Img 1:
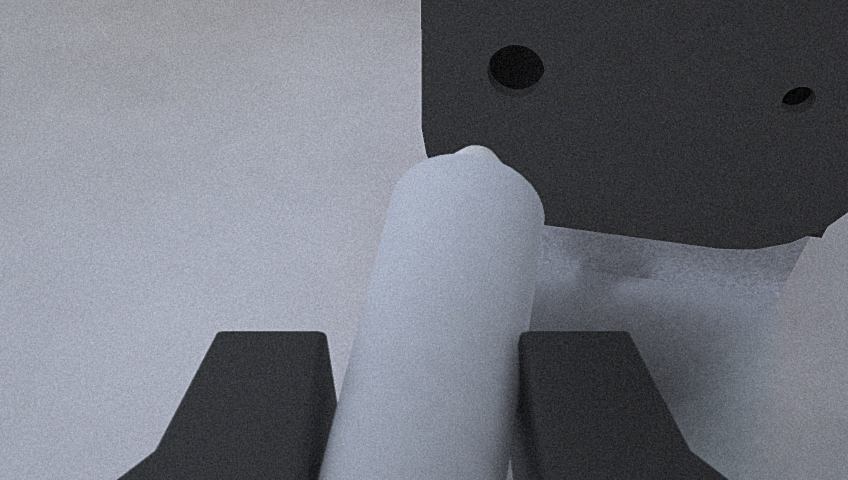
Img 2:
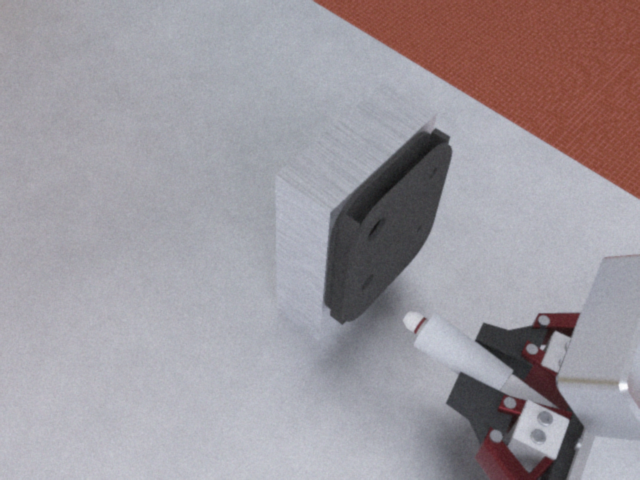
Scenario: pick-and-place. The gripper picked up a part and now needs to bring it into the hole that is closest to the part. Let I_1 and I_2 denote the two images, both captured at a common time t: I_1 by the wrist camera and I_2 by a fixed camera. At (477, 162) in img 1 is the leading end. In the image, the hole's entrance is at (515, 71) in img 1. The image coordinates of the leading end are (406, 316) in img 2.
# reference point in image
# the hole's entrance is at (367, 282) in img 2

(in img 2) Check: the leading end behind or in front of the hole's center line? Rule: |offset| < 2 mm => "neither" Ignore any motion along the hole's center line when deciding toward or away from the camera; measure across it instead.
neither
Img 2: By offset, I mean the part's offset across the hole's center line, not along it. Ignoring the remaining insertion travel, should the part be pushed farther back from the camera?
Yes.
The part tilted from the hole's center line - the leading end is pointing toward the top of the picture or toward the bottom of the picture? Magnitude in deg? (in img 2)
down, 1°
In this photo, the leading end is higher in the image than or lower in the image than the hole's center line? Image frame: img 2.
lower
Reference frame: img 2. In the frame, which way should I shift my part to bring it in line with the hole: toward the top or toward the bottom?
top
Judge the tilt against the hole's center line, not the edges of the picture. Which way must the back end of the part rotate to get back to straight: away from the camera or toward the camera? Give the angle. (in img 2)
Toward the camera, 2°
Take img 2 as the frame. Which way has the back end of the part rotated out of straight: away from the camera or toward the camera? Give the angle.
Away from the camera, 2°
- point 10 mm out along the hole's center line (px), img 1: (507, 107)
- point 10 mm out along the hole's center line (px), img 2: (386, 295)
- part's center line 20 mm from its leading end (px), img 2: (446, 343)
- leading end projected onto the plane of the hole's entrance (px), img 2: (364, 285)
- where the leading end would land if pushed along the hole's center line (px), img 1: (500, 72)
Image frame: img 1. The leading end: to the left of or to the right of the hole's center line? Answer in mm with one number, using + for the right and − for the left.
-2.1
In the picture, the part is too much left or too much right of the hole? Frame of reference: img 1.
Too much left
